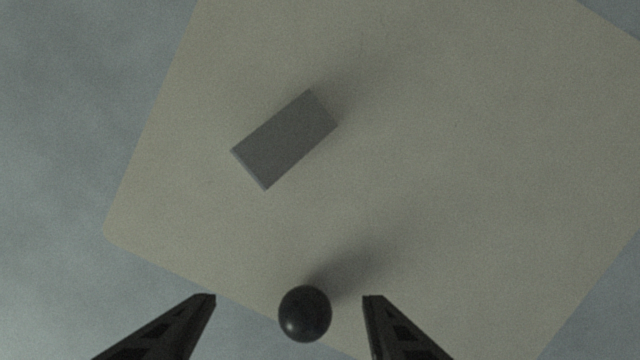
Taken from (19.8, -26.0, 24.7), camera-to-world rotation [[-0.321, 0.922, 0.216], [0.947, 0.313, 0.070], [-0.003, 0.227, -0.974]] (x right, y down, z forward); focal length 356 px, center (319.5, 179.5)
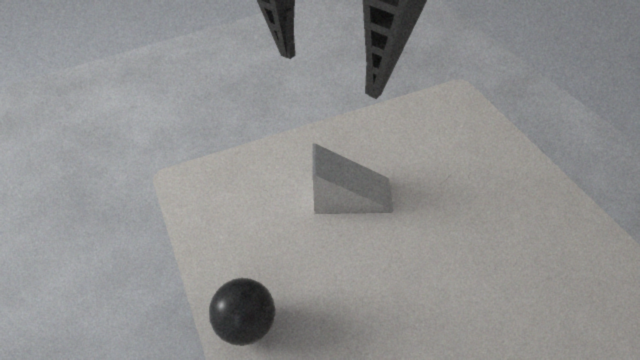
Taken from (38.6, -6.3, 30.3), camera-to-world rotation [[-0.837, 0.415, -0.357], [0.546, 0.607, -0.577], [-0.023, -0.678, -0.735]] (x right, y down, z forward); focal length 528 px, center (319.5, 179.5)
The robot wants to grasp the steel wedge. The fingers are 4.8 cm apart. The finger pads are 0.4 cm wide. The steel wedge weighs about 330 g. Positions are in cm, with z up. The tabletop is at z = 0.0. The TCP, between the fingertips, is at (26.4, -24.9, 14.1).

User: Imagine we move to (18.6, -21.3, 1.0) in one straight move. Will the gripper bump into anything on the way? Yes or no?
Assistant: No

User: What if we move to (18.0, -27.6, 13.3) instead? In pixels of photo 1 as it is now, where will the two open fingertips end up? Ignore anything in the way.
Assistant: (210, 18) and (372, 19)

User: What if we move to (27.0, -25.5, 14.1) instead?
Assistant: (196, 310) and (340, 311)
